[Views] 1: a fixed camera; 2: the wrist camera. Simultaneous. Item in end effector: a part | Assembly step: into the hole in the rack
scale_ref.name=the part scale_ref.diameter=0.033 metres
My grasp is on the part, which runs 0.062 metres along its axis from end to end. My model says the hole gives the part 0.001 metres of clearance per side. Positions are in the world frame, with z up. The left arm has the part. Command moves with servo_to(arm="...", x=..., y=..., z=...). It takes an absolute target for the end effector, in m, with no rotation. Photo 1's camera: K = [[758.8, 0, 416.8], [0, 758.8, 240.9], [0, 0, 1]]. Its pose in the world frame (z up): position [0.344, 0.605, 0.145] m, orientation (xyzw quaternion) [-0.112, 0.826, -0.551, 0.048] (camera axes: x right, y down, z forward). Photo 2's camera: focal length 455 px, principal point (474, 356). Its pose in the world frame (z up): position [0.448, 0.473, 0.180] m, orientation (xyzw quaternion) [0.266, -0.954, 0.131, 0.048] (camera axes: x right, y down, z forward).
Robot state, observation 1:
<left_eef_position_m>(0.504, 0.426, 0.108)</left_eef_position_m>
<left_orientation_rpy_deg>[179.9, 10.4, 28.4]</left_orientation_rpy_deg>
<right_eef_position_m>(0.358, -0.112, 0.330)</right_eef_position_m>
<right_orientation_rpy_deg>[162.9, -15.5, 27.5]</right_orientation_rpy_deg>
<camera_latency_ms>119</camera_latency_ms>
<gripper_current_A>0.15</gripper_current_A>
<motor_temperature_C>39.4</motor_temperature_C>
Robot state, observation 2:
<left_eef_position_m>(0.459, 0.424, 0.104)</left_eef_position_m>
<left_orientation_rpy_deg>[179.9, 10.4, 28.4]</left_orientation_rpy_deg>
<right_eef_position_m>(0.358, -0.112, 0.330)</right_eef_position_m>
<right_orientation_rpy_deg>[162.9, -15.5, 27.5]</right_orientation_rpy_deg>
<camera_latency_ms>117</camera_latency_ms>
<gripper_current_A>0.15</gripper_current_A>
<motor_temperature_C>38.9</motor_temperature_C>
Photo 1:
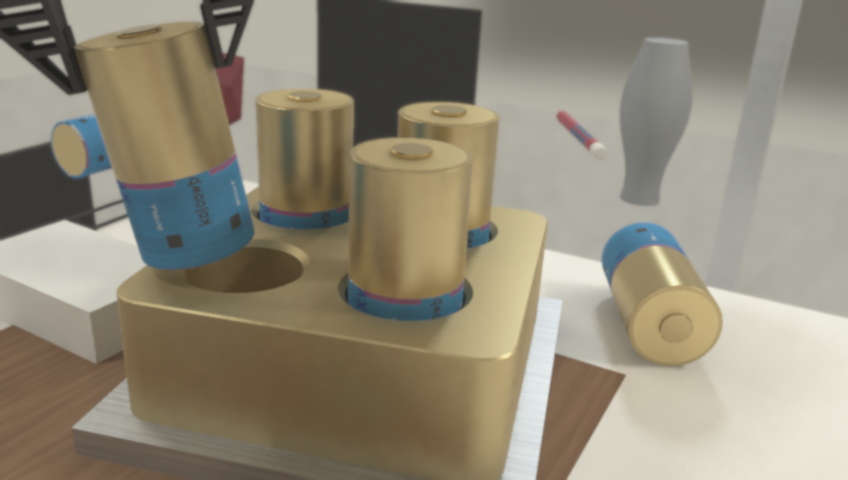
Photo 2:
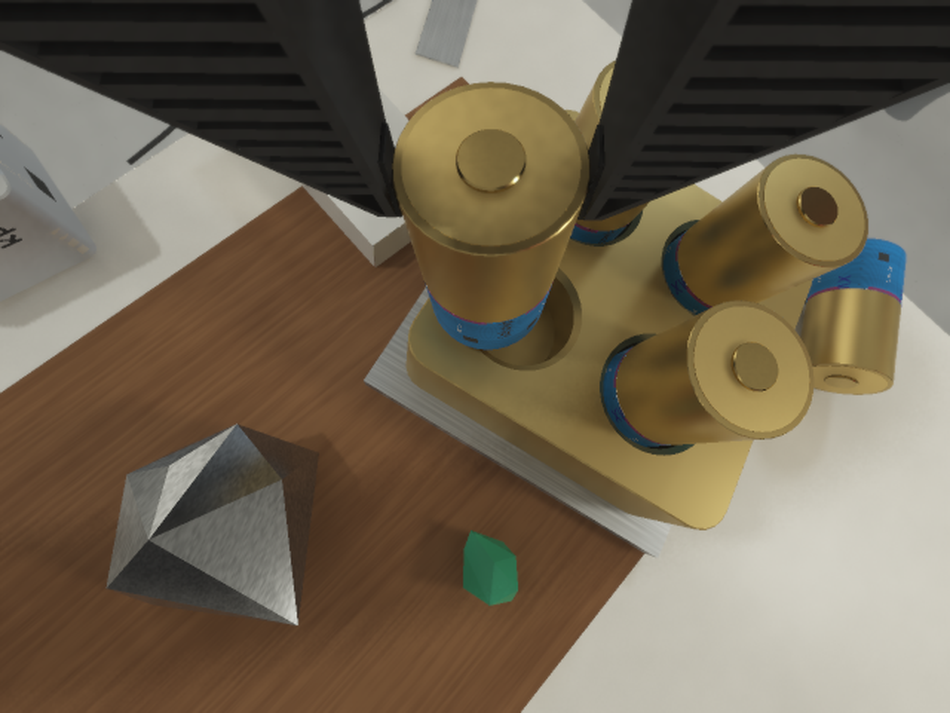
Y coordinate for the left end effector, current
0.424
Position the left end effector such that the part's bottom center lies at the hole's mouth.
servo_to(arm="left", x=0.447, y=0.419, z=0.097)
